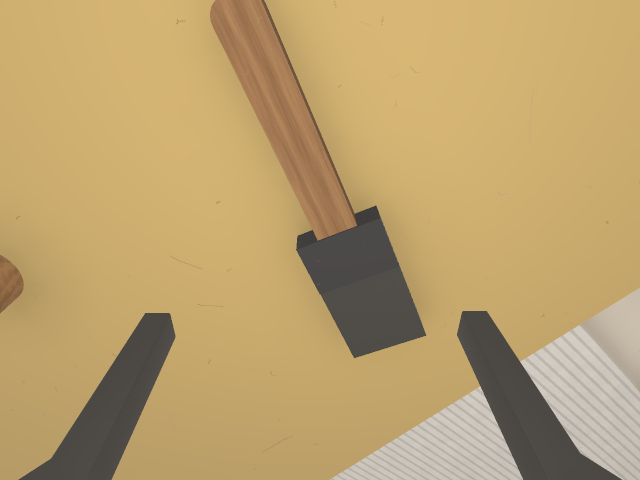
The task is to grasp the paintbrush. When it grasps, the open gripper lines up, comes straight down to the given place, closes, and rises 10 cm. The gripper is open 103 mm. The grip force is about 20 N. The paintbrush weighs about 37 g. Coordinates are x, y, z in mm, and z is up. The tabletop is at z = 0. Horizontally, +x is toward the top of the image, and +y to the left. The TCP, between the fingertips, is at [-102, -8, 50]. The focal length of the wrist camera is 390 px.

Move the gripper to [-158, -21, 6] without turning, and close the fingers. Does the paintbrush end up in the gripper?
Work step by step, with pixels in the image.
Open fingertips: [244, 351] and [439, 349]
Their height above the table: 6 mm
Way in: clear.
The fingers overlap it by 6 mm from their tips.
They only catch its edge, so the first finger pushes it aside.
Answer: No

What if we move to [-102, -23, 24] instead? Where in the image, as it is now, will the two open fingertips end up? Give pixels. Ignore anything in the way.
[227, 284] and [473, 282]
